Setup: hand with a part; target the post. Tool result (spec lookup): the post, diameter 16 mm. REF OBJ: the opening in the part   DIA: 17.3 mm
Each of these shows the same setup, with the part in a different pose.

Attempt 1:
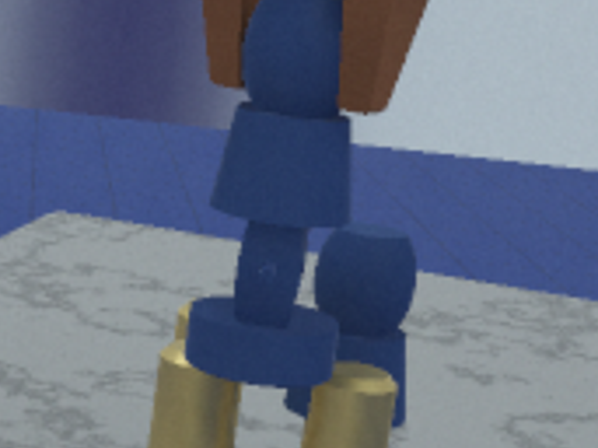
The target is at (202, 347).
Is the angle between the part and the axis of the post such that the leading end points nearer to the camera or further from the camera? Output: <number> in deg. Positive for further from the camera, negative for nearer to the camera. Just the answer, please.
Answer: 0

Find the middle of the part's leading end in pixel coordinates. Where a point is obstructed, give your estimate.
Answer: (257, 365)

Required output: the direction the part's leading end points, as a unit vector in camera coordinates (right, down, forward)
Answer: [-0.11, 0.96, 0.27]

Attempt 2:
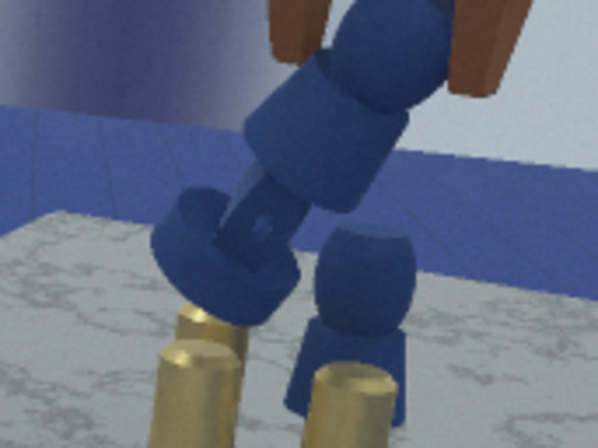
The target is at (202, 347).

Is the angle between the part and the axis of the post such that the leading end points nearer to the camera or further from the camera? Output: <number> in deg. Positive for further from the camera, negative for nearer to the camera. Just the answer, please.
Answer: 18

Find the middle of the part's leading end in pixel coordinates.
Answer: (210, 274)

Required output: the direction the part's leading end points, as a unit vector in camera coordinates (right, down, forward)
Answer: [-0.53, 0.67, 0.53]

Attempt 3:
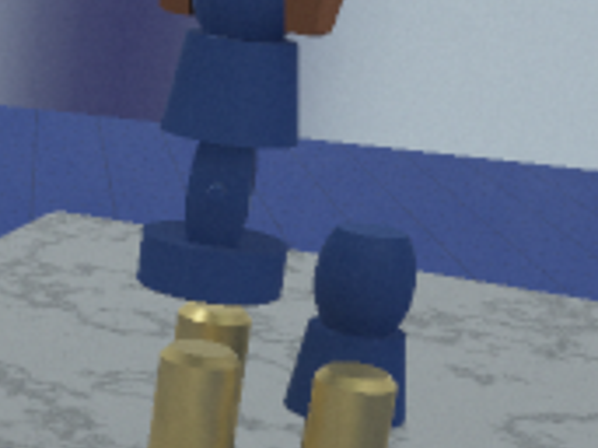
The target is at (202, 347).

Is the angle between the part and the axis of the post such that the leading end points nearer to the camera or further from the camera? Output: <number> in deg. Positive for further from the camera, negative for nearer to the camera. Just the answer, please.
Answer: 0

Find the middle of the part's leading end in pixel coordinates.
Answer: (208, 287)

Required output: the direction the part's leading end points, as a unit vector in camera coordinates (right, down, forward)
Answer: [-0.11, 0.96, 0.27]

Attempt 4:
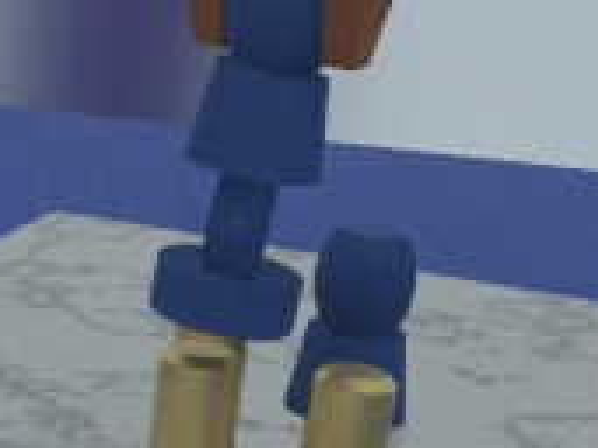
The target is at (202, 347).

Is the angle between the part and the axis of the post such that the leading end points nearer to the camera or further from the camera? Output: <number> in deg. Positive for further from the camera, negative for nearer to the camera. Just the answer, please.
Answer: 2

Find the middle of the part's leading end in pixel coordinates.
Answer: (220, 315)

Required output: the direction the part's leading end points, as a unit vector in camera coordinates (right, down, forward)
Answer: [-0.18, 0.93, 0.31]

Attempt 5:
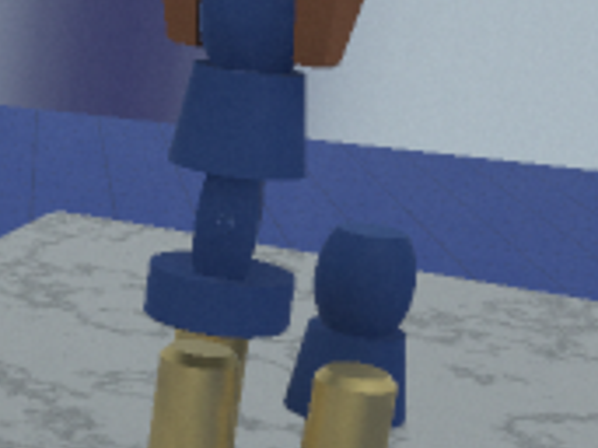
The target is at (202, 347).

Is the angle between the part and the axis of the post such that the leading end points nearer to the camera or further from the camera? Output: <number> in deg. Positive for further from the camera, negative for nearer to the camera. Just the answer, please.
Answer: 0

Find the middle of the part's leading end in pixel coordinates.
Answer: (215, 318)

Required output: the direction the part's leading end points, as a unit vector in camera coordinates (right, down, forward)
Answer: [-0.11, 0.96, 0.27]
